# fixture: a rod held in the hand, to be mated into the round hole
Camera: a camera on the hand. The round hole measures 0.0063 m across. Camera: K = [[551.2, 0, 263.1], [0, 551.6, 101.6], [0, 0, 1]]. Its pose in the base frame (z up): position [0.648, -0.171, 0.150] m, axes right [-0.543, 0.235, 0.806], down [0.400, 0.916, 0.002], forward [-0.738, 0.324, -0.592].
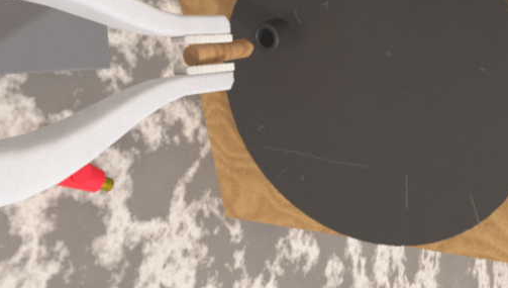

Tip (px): [250, 47]
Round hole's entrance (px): [264, 38]
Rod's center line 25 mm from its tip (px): [198, 55]
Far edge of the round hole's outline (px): [257, 40]
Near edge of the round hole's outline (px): [272, 35]
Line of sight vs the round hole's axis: 37°
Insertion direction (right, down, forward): [0.56, -0.30, 0.77]
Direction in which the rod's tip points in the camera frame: [0.55, -0.17, 0.82]
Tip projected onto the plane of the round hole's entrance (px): [269, 39]
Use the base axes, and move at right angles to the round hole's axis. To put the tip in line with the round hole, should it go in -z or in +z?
-z
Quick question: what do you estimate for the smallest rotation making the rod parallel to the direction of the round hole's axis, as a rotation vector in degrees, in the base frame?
[0, 3, 8]
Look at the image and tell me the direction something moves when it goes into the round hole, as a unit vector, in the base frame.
[-0.99, 0.10, 0.00]
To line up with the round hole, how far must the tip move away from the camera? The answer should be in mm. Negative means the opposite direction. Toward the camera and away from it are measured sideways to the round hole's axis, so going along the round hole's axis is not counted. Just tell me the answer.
2
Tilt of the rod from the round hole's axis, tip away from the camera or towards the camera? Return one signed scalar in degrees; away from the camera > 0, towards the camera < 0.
4
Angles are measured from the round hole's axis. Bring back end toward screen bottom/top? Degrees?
Toward screen bottom, 7°
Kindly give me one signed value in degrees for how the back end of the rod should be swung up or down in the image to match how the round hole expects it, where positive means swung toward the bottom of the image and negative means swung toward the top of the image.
+7°
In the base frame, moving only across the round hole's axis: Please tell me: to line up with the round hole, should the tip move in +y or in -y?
-y
